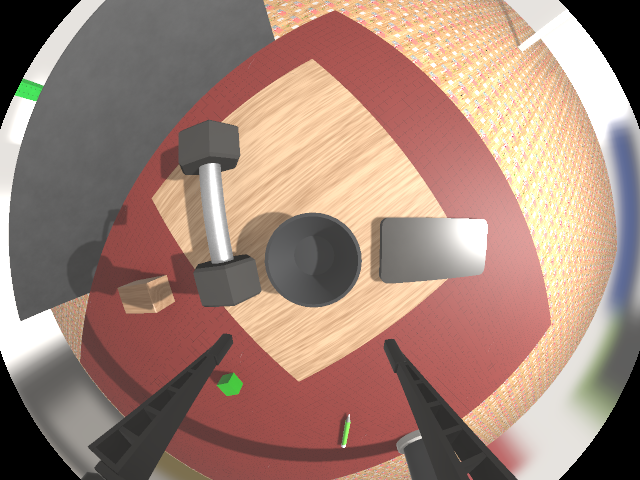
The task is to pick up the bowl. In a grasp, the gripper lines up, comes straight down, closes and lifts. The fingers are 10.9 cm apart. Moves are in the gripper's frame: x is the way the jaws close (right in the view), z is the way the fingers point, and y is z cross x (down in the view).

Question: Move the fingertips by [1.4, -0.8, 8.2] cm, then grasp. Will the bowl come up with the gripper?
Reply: No.
